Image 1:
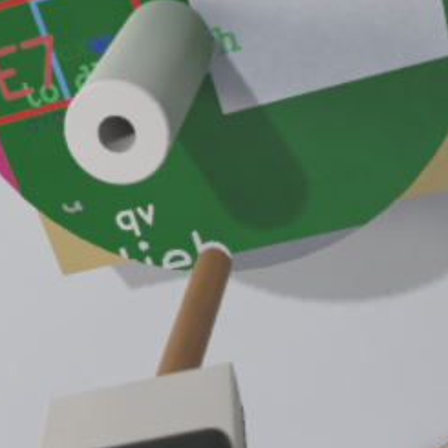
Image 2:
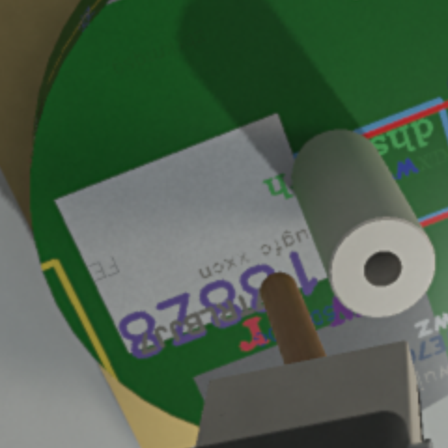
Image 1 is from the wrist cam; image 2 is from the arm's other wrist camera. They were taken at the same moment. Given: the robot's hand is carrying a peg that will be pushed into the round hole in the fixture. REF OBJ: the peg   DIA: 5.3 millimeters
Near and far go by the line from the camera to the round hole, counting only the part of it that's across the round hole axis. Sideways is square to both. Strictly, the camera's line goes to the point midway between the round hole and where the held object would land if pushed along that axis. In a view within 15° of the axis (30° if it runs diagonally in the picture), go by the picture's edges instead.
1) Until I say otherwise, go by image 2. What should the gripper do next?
Tilt the peg's rear end 2 deg away from the viewer, pivoting on its tip. Move the peg 15.5 mm to the right and 15.0 mm away from the viewer. Then slide it straight in.

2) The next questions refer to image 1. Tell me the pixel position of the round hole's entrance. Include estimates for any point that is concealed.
(116, 134)

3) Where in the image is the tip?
(214, 264)

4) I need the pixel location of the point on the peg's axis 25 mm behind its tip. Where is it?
(182, 360)

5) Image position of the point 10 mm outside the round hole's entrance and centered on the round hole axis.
(102, 159)

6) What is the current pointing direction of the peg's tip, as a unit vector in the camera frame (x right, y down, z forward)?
[0.21, -0.62, 0.76]

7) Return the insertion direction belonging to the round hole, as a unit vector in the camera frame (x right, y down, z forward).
[0.19, -0.58, 0.79]

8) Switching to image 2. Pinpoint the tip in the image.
(278, 289)

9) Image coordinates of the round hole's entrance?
(382, 269)

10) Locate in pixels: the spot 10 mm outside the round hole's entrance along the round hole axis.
(395, 295)

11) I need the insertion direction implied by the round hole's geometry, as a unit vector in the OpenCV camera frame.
[-0.16, -0.52, 0.84]

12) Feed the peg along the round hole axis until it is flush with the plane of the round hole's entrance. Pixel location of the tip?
(258, 224)

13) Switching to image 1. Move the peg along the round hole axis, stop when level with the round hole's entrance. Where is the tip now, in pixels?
(237, 195)
